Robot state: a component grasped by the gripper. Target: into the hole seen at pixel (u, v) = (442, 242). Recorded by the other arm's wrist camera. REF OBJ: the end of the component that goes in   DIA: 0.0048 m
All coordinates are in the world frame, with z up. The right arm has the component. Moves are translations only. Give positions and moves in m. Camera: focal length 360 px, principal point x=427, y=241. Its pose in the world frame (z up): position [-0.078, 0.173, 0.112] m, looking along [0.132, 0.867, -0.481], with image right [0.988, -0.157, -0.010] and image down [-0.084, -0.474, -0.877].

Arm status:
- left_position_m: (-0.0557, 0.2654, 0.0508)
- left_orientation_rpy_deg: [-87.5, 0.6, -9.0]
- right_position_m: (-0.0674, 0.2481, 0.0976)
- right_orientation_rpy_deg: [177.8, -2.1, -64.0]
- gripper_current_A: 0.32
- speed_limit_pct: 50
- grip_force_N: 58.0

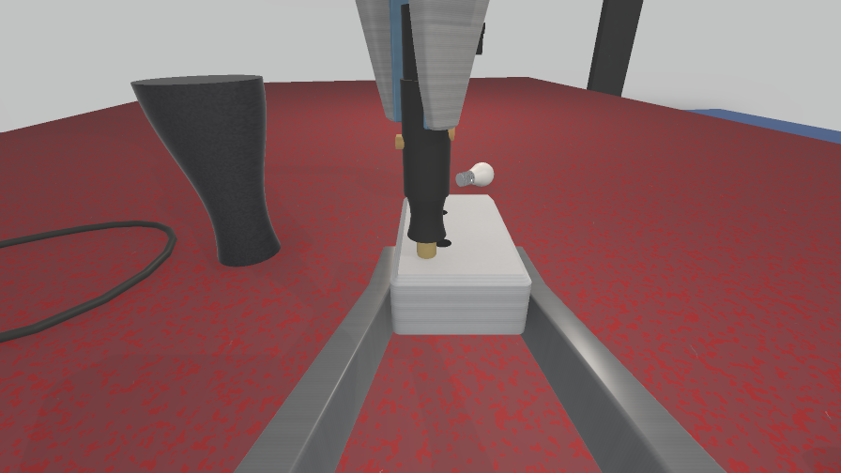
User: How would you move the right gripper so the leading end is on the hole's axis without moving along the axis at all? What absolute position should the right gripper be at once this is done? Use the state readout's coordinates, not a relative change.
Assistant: (-0.0620, 0.2554, 0.0973)
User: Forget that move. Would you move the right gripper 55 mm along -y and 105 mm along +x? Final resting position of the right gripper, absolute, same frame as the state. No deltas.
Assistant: (0.0376, 0.1931, 0.0976)
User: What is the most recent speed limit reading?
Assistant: 50%
